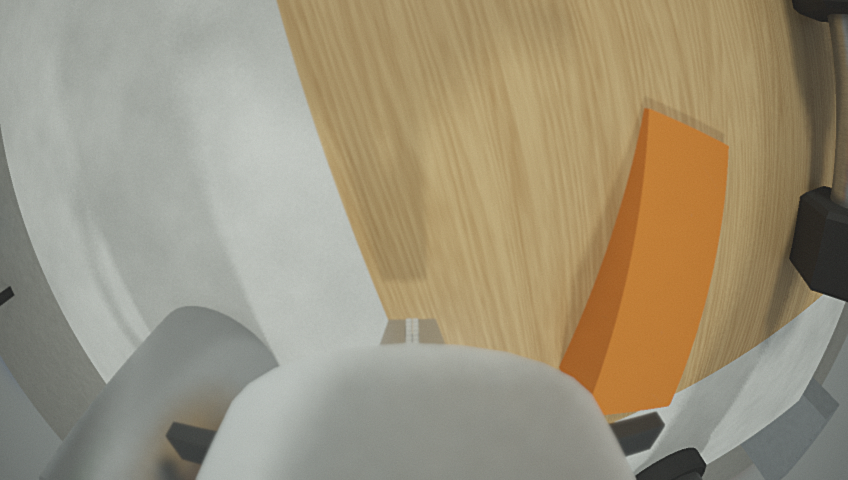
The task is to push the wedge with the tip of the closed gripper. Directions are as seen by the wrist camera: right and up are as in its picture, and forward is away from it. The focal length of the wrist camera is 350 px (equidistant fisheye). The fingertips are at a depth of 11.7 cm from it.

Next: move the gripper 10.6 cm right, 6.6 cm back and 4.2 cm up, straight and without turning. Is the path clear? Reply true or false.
true

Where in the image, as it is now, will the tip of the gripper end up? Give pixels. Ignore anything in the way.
(810, 199)
